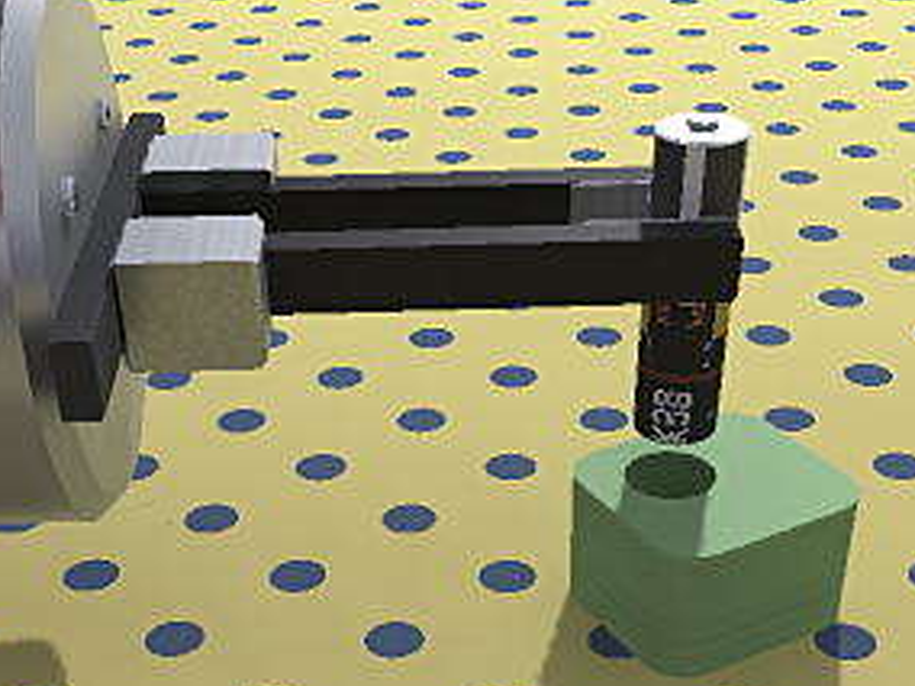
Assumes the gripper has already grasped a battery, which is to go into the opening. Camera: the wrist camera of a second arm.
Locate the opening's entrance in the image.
(670, 474)
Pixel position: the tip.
(674, 425)
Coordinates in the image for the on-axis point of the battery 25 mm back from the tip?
(687, 286)
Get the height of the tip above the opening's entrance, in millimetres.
7
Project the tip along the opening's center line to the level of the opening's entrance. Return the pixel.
(671, 461)
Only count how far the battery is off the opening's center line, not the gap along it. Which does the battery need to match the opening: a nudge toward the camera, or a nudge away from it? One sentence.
It needs a nudge toward the camera.
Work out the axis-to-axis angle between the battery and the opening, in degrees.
1
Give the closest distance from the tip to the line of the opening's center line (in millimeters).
5
